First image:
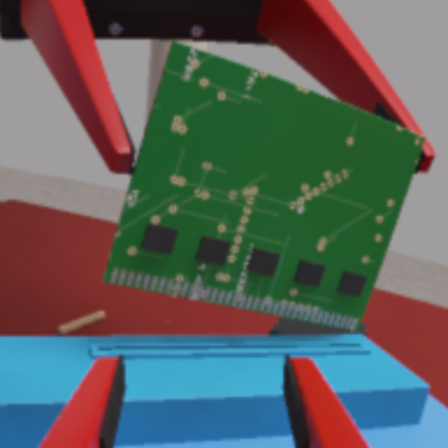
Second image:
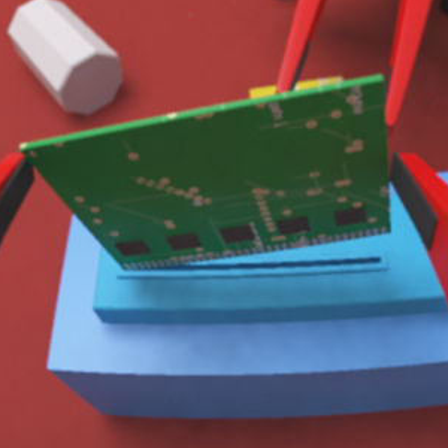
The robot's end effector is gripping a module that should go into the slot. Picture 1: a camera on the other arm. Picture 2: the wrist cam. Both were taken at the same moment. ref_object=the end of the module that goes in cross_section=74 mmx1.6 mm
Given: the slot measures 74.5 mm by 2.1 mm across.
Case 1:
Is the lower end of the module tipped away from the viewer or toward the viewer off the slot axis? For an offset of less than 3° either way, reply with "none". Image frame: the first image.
Toward
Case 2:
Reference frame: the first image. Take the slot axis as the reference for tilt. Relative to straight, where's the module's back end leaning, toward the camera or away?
It's leaning away from the camera.
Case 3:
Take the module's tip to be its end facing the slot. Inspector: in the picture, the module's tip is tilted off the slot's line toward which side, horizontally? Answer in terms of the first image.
Left
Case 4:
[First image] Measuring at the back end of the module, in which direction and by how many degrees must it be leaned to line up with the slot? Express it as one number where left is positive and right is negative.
+9°
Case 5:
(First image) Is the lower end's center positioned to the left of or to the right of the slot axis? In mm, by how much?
Left, 1.0 mm
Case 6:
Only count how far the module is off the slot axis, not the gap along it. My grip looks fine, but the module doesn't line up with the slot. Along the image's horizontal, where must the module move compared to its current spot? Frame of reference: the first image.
To the right of it.
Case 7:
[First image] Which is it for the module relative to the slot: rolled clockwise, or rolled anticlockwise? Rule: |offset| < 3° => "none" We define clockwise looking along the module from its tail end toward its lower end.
none
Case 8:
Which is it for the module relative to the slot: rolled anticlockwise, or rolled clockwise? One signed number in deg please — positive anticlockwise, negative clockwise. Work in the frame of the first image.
1
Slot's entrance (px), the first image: (240, 346)
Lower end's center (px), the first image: (242, 308)
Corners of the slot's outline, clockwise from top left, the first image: (101, 346), (356, 343), (360, 346), (102, 350)
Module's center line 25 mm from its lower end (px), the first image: (272, 214)
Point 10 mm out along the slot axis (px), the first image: (246, 310)
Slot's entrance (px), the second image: (251, 266)
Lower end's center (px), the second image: (252, 252)
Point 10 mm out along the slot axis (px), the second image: (250, 249)
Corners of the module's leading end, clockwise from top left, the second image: (129, 265), (384, 229), (385, 234), (129, 270)
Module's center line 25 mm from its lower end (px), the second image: (229, 203)
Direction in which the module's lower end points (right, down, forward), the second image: [0.27, 0.61, 0.74]
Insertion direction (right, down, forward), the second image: [0.10, 0.64, 0.77]
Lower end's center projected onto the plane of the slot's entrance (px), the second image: (253, 269)
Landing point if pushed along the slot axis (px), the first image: (236, 345)
